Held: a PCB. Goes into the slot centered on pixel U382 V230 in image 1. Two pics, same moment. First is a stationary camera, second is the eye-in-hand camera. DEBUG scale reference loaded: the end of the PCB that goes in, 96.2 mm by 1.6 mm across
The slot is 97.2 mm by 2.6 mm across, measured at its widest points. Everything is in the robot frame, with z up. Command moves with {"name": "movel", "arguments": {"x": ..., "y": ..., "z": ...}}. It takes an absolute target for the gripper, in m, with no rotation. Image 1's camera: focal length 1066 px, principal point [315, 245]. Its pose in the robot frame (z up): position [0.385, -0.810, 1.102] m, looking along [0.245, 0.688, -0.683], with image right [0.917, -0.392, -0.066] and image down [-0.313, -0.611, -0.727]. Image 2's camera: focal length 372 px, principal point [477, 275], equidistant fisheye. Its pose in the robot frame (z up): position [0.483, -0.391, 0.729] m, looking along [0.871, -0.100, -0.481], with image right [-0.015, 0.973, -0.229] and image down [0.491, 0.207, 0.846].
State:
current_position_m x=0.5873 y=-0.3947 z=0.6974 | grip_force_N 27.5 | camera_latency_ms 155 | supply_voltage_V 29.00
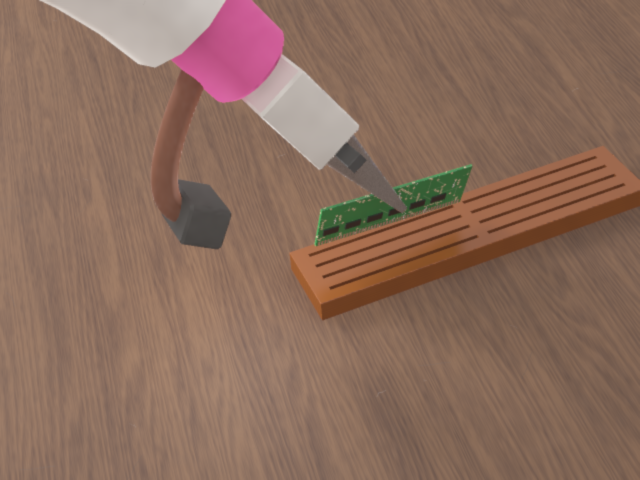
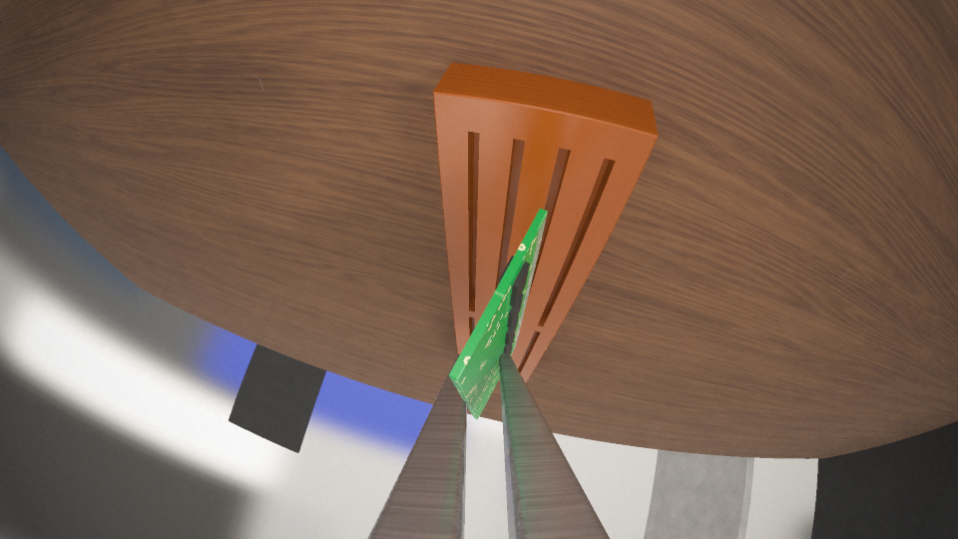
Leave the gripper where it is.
{"name": "movel", "arguments": {"x": 0.5873, "y": -0.3947, "z": 0.6974}}
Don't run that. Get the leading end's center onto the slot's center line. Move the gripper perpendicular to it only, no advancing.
{"name": "movel", "arguments": {"x": 0.5882, "y": -0.3835, "z": 0.6974}}
